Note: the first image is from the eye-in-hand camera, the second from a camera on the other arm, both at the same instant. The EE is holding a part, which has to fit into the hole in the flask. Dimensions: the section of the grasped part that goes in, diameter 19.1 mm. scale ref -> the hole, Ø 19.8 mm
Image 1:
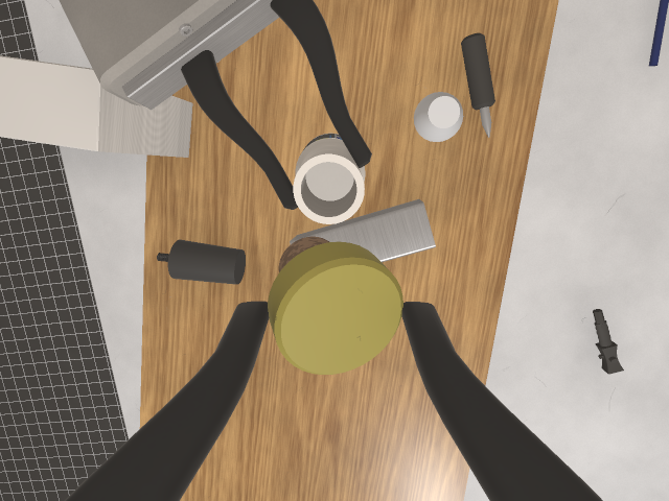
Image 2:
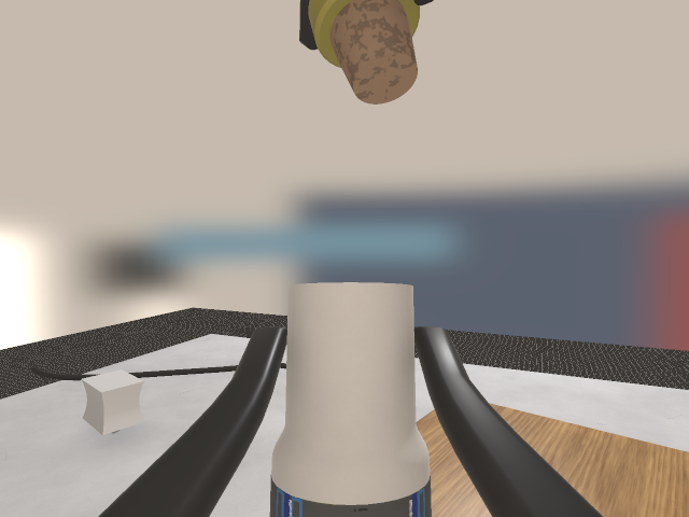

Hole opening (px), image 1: (328, 190)
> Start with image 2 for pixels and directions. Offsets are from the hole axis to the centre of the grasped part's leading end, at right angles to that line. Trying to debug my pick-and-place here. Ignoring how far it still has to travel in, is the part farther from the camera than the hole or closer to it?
Farther
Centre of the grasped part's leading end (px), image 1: (309, 265)
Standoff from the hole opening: 48.0 mm
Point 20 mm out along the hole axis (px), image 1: (327, 203)
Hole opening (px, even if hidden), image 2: (350, 286)
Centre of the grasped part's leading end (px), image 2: (385, 80)
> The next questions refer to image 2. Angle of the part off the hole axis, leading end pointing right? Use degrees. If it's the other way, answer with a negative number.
+13.7
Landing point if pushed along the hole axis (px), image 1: (318, 214)
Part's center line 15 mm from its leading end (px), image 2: (369, 33)
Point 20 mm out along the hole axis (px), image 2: (350, 191)
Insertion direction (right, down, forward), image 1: [-0.01, -0.33, 0.94]
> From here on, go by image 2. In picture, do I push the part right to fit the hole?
No
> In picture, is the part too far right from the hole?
Yes
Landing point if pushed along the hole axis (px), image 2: (388, 288)
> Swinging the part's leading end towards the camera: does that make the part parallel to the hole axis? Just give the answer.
No
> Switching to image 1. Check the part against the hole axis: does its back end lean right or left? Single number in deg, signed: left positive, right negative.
-18.3
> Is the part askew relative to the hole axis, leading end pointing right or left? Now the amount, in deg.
18.3 degrees left
